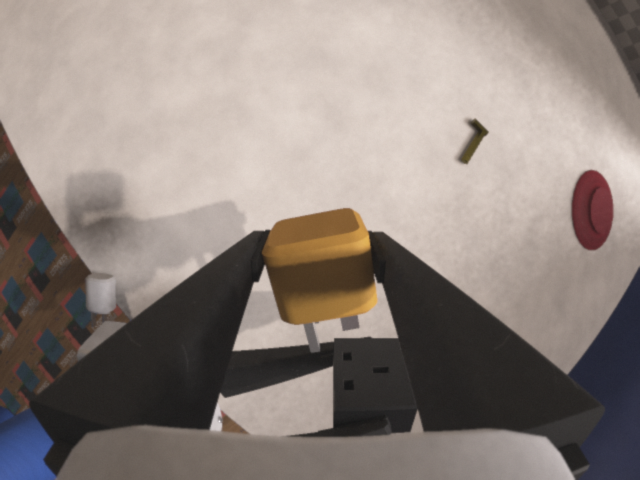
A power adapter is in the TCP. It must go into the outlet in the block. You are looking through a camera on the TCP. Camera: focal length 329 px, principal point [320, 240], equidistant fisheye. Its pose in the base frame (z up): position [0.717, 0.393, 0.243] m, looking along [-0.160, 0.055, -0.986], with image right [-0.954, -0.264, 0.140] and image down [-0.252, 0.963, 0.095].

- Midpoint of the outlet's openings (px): [366, 369]
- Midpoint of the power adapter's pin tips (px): [335, 330]
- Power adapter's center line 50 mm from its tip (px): [314, 231]
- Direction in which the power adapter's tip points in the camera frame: [0.19, 0.92, 0.35]
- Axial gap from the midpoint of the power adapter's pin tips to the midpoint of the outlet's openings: 24.8 mm
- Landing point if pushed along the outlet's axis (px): [333, 368]

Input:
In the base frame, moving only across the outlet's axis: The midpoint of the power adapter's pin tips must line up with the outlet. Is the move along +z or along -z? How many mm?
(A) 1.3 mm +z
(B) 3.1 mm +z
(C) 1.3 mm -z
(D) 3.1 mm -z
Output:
B

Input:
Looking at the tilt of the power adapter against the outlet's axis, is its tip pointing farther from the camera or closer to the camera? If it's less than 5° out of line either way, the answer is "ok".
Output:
ok

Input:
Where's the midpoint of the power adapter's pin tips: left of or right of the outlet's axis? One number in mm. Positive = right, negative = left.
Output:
-17.0

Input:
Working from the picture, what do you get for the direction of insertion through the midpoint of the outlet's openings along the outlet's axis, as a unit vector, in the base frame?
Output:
[-0.28, 0.93, -0.25]

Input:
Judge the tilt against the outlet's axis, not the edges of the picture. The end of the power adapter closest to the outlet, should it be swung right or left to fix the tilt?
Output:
It should be swung left.

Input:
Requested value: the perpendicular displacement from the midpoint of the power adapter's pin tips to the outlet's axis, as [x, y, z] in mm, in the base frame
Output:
[-16.2, -4.1, 3.1]

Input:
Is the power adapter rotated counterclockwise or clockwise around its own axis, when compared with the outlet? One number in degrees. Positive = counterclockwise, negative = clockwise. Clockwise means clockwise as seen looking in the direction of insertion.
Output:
3

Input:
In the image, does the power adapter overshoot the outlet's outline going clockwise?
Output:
No.
